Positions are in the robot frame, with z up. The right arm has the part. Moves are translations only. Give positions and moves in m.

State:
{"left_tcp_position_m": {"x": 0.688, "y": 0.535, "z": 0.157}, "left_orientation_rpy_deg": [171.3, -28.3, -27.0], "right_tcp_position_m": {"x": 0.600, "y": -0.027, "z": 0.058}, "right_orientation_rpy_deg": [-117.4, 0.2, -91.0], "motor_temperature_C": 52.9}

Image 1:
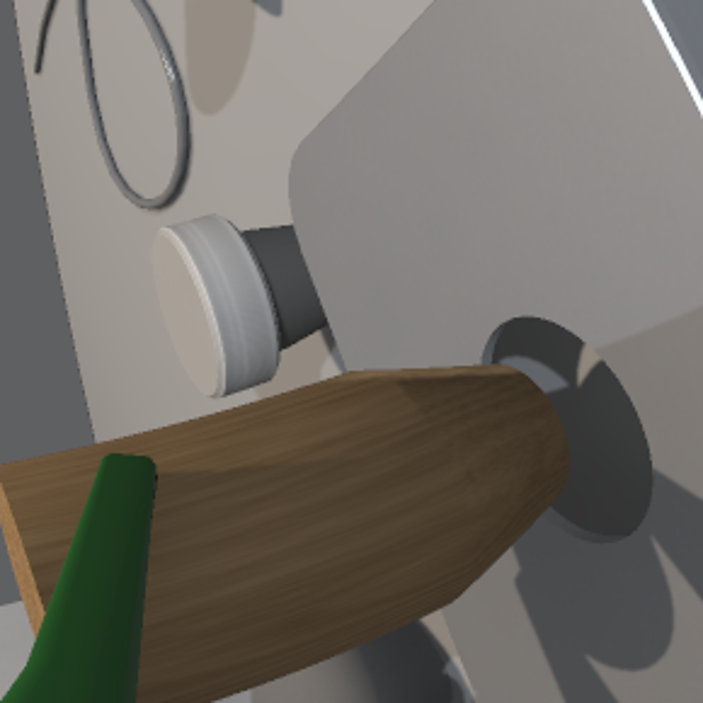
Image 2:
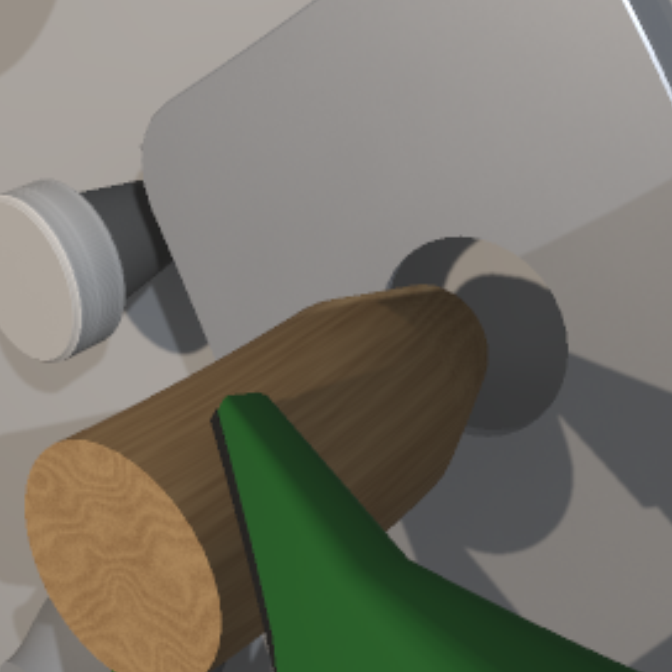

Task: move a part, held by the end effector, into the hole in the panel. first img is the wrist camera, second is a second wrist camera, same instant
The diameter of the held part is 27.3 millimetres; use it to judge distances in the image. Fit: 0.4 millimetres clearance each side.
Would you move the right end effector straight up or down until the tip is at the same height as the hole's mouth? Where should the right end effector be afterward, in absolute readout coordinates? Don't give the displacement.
{"x": 0.600, "y": -0.027, "z": 0.056}
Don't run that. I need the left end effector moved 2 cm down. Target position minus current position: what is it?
{"x": 0.000, "y": 0.000, "z": -0.020}
